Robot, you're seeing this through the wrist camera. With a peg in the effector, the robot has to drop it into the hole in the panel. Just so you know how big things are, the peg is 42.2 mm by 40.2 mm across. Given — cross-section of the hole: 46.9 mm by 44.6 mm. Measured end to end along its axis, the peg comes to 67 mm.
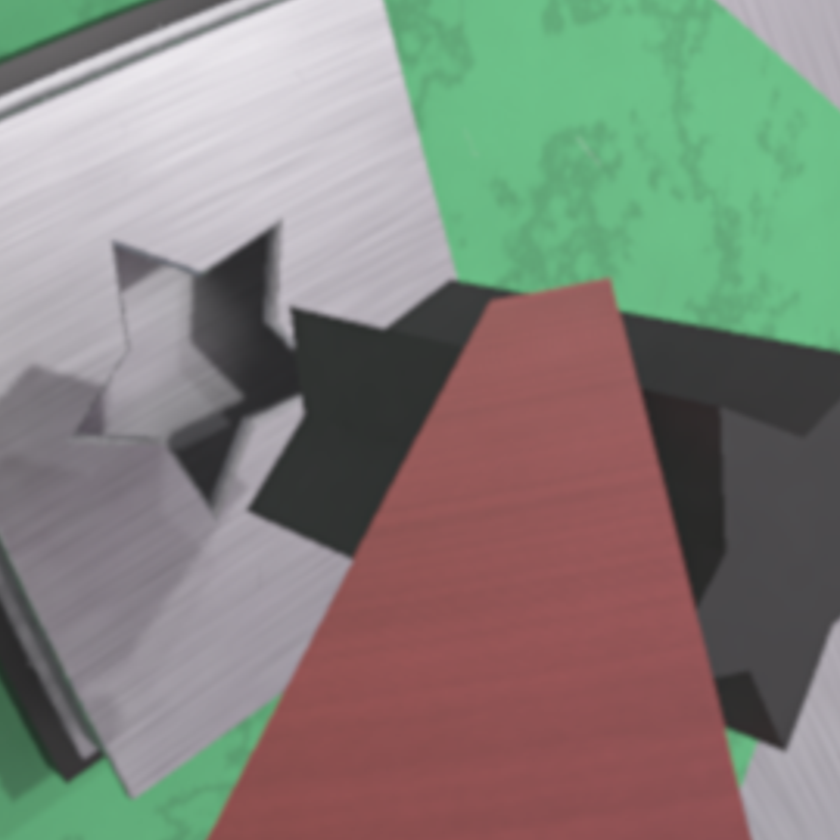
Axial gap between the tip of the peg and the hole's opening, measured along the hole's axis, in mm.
44.1 mm
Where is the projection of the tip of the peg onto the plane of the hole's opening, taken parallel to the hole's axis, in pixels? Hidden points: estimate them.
(204, 368)
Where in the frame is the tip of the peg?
(377, 426)
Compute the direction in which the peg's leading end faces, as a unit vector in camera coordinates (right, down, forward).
[-0.71, -0.13, 0.69]
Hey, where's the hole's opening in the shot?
(206, 362)
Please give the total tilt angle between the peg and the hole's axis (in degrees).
0.4
